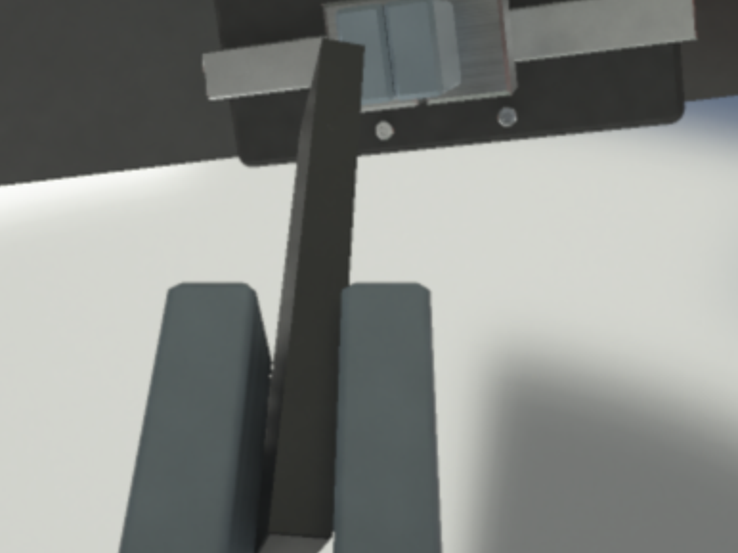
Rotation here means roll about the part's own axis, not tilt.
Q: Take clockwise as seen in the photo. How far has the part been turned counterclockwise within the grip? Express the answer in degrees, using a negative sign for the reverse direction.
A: -13
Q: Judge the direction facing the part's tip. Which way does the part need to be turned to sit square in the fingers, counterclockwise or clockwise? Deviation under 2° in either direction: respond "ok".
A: Clockwise
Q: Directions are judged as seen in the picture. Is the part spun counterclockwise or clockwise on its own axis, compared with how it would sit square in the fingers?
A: Clockwise
